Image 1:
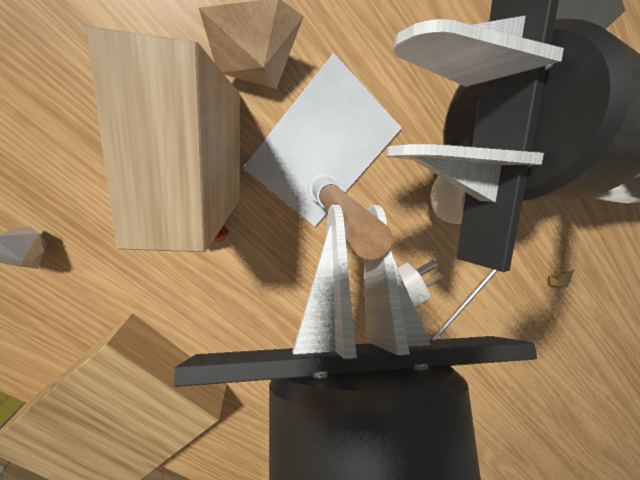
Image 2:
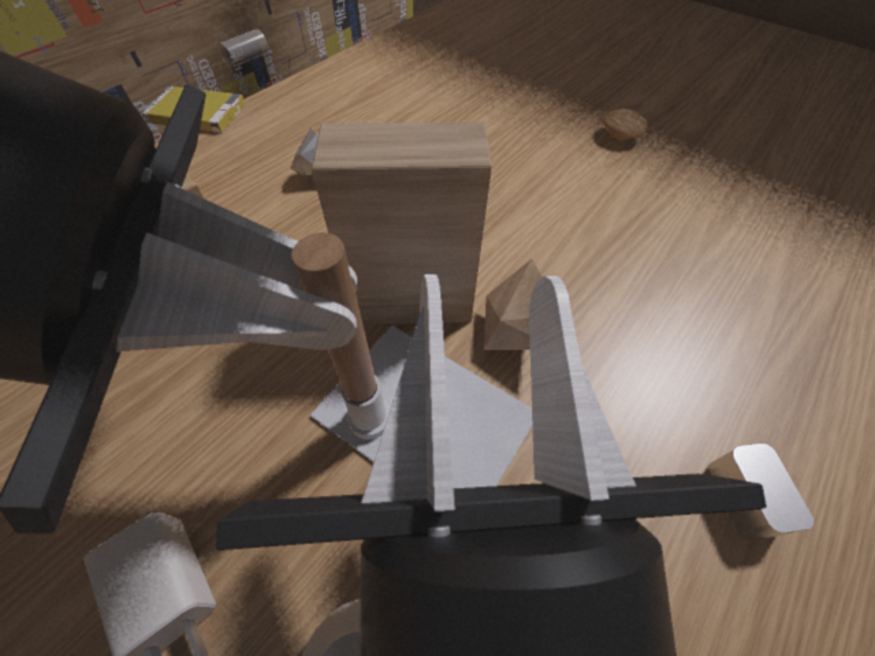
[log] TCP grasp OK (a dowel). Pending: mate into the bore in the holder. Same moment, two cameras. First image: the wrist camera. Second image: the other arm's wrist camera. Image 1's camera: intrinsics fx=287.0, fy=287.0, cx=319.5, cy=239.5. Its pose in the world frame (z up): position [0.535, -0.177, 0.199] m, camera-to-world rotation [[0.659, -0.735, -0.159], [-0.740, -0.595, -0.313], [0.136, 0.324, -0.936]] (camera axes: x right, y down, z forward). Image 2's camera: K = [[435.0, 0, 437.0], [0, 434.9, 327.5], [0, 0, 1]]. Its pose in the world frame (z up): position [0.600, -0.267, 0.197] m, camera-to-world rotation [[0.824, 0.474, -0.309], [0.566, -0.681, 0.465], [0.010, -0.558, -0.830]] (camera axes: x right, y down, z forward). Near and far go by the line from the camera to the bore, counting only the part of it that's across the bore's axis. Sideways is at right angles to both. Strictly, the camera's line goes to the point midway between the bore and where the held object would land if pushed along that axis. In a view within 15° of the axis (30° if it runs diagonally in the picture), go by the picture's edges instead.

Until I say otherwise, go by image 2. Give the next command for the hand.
It's lined up and straight, so guide it straight in.
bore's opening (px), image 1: (330, 195)
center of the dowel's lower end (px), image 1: (331, 196)
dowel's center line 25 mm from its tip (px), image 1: (339, 205)
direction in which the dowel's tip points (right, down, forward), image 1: [-0.13, -0.32, 0.94]
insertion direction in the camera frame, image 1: [-0.14, -0.32, 0.94]
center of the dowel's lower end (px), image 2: (360, 386)
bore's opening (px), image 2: (360, 388)
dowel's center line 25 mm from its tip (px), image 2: (350, 355)
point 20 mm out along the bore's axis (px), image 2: (353, 364)
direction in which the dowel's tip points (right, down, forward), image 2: [-0.01, 0.56, 0.83]
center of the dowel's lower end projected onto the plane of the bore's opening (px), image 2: (360, 388)
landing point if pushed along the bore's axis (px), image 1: (330, 196)
